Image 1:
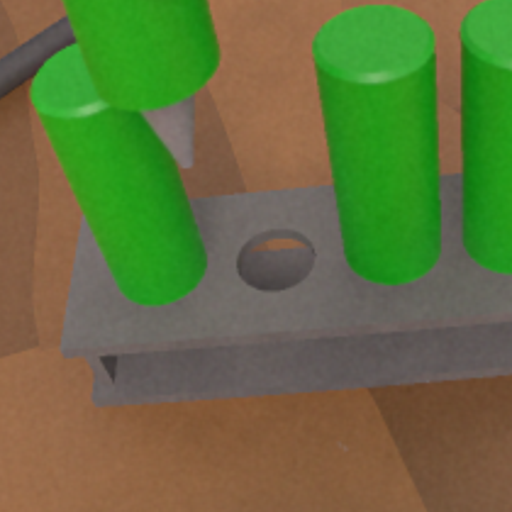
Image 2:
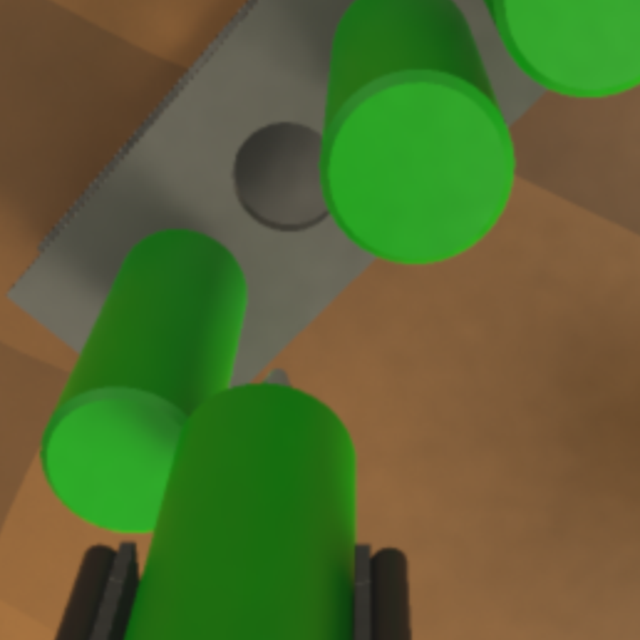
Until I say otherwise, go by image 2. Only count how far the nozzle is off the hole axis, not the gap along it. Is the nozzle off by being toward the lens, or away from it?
Away from the lens, 12 mm.

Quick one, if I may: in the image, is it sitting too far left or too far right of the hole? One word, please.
right
